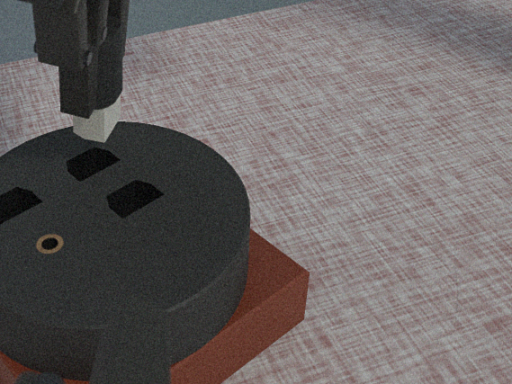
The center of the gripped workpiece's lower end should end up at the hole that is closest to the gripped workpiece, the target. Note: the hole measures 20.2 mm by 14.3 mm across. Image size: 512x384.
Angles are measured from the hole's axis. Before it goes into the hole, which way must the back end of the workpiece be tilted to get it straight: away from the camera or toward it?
The back end must be tilted 3° toward the camera.

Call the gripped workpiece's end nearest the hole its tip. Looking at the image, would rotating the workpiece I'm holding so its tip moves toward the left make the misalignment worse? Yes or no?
Yes

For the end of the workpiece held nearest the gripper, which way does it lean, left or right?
right

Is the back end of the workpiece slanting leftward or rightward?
It slants rightward.

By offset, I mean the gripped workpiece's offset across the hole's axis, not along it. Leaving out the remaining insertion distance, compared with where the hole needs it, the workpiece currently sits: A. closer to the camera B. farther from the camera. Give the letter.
B

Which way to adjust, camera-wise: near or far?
Near.

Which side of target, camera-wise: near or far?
Far.

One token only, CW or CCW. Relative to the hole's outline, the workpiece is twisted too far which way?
CCW

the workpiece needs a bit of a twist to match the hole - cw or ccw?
cw

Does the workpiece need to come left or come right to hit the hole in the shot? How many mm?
Left, 4 mm
